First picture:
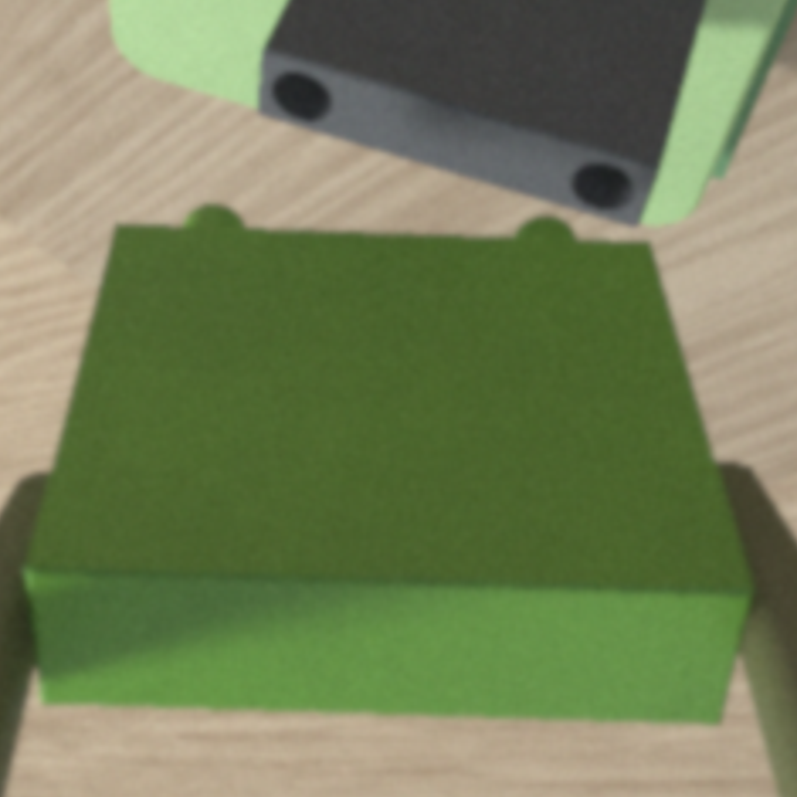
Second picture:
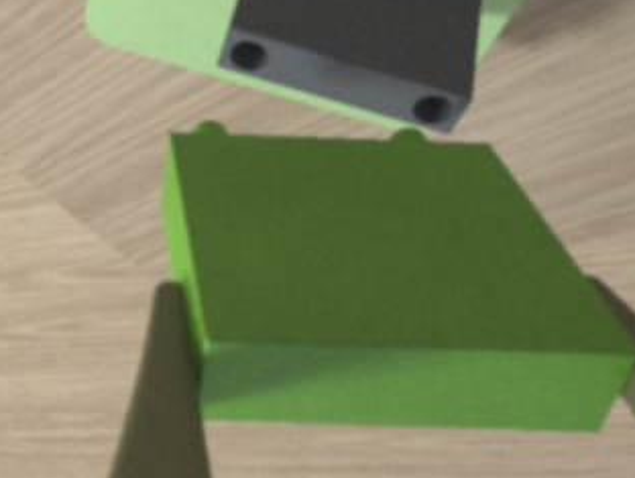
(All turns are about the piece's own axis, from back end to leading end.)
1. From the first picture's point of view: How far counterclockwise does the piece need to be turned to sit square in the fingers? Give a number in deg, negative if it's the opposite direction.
3

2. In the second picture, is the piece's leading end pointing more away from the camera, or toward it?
Away
